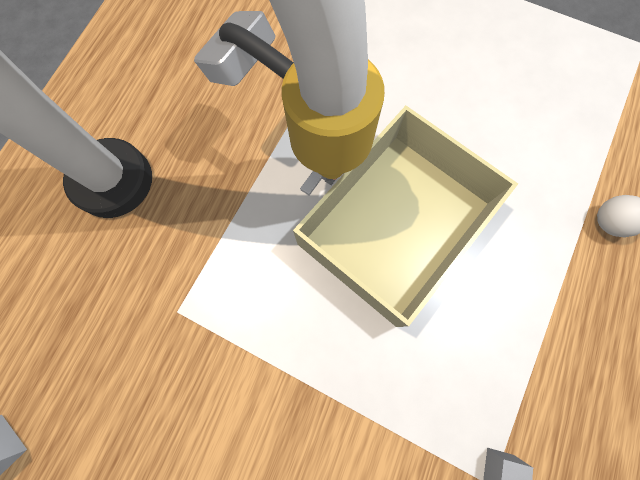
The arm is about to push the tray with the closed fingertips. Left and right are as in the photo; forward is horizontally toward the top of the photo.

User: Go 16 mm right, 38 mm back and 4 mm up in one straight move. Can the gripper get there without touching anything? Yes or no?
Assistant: No
